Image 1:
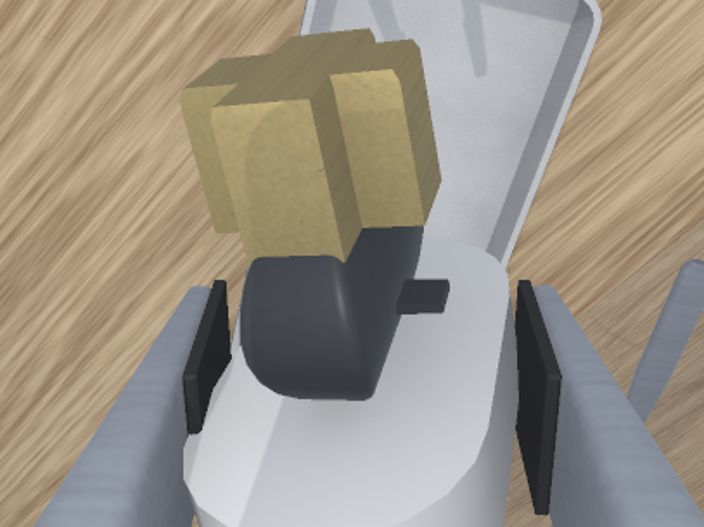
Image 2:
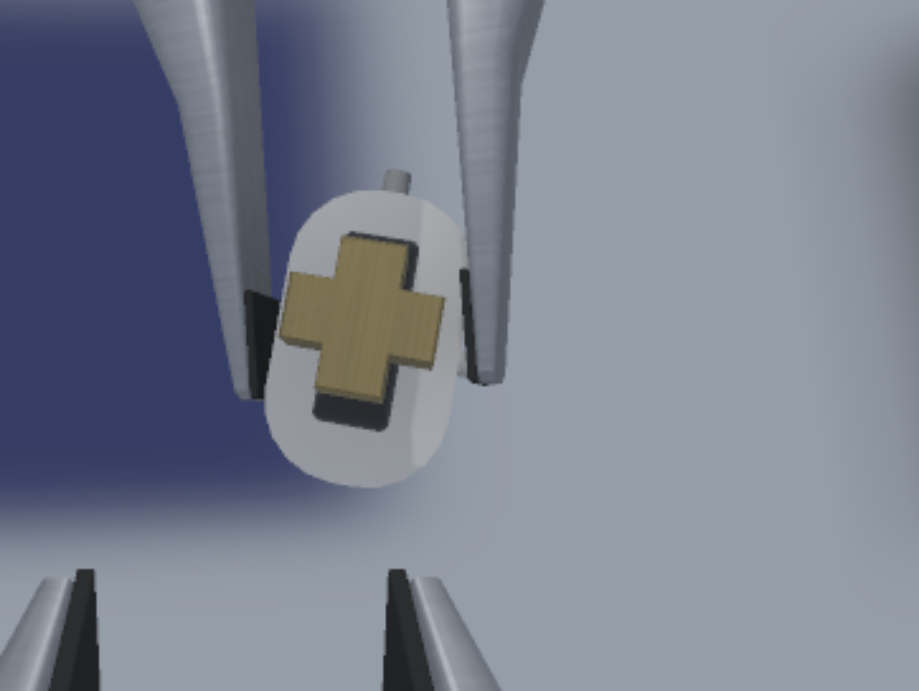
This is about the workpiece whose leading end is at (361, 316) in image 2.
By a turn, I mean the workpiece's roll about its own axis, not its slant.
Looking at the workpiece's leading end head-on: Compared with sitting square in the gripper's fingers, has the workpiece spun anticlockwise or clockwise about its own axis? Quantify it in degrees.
Clockwise, 14.1°

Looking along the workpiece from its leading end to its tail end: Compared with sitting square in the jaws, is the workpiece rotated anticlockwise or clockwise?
Clockwise
